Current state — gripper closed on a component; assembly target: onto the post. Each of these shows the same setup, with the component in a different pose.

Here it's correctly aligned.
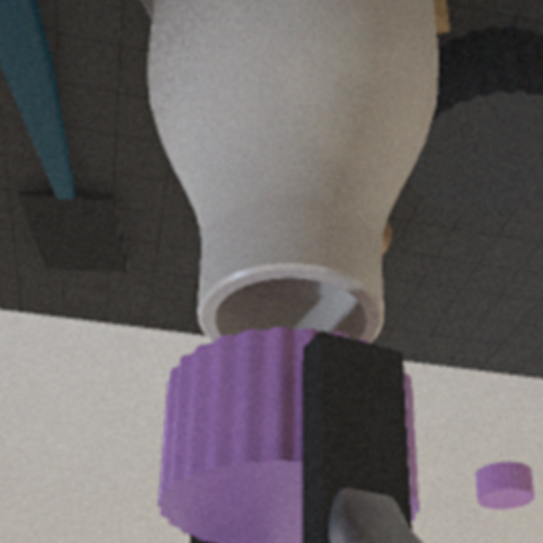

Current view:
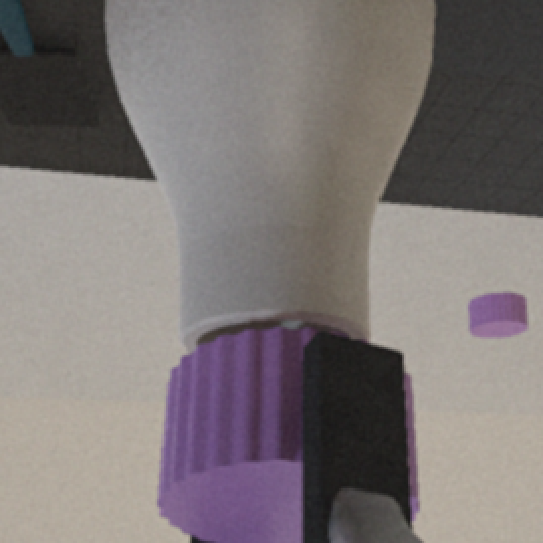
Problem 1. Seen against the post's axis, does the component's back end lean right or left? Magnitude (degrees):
Left, 1°
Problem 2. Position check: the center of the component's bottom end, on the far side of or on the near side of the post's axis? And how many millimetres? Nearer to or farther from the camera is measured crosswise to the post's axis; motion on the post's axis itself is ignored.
Far side, 0.9 mm
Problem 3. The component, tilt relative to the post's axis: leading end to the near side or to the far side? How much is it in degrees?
Far side, 15°
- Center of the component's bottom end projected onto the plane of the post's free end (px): [289, 346]

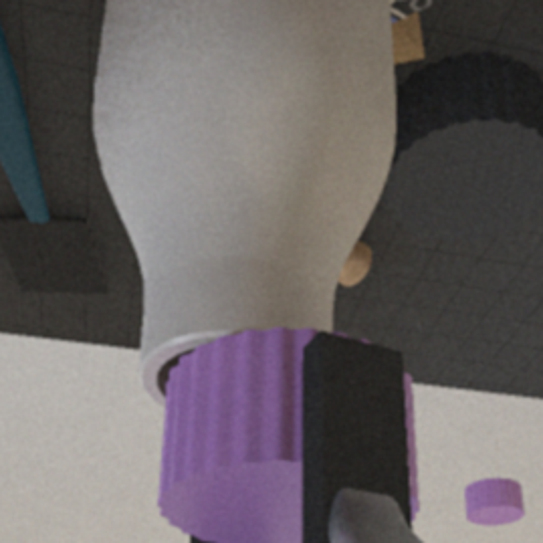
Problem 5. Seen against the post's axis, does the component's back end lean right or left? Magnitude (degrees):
0°
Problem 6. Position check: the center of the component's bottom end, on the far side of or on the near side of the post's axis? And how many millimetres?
Far side, 0.4 mm
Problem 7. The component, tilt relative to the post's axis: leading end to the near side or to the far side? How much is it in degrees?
0°
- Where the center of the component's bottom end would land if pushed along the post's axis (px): [290, 388]

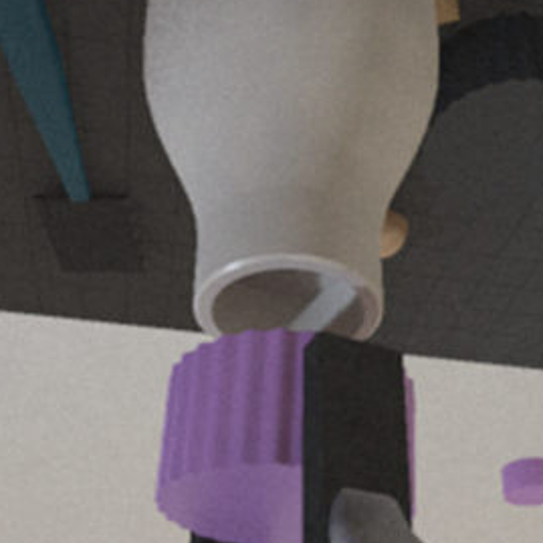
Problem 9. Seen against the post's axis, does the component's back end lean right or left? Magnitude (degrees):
Left, 2°
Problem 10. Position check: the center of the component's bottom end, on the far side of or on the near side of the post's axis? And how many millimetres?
Far side, 1.9 mm
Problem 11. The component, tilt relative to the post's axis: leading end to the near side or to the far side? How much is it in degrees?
Near side, 1°
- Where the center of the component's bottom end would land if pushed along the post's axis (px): [292, 323]

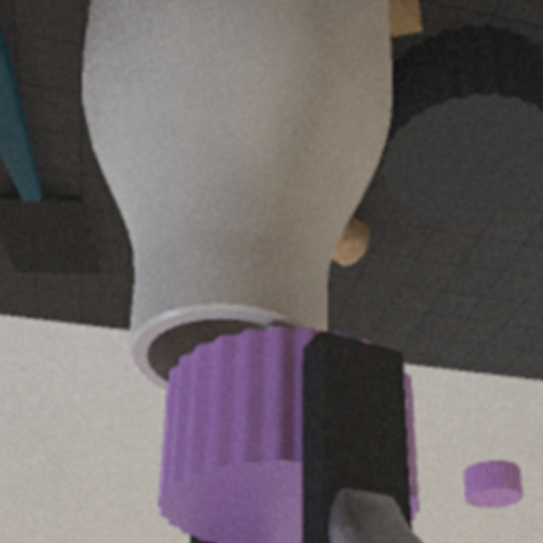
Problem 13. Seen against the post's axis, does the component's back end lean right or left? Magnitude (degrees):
0°
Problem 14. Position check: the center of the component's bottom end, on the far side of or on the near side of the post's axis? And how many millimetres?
Far side, 3.5 mm
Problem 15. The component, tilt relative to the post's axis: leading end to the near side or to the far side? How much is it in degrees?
Far side, 1°
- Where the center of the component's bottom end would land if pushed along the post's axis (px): [290, 376]

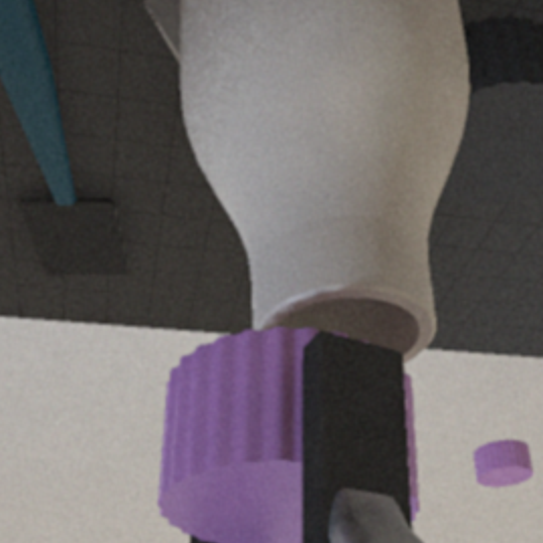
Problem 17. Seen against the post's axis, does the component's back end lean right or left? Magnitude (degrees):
Left, 3°
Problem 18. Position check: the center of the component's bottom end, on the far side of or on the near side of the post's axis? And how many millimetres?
Near side, 3.2 mm
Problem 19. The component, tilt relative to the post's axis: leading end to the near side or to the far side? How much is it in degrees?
Far side, 1°
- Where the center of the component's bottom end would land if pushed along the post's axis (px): [286, 330]

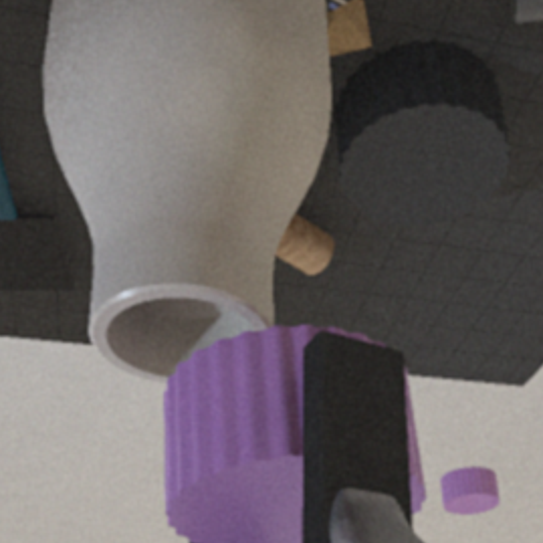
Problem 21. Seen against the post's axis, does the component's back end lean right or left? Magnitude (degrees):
Right, 3°
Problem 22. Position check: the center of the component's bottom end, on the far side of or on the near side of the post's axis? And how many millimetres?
Near side, 3.3 mm
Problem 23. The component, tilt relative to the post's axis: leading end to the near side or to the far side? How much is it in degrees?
Far side, 1°
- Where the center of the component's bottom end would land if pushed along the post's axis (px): [285, 329]

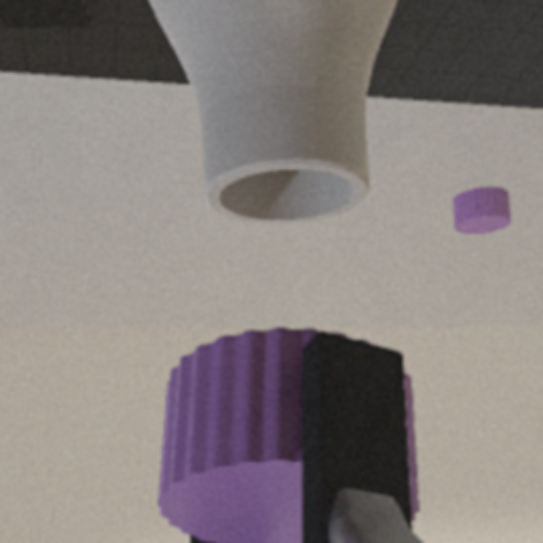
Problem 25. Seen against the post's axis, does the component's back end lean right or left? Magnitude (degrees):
Left, 3°
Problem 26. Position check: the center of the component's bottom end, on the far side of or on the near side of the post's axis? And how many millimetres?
Near side, 15.8 mm
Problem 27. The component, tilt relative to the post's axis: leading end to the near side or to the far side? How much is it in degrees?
Far side, 20°
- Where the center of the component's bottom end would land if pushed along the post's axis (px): [276, 153]
